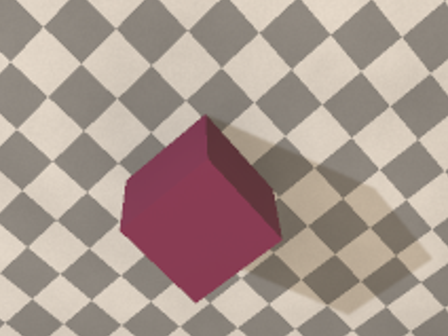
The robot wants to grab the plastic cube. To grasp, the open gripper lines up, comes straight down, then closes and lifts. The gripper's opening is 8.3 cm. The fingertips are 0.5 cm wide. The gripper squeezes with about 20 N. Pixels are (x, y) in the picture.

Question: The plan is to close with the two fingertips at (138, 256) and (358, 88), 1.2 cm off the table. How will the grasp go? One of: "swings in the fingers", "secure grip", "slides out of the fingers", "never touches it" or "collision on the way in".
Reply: secure grip
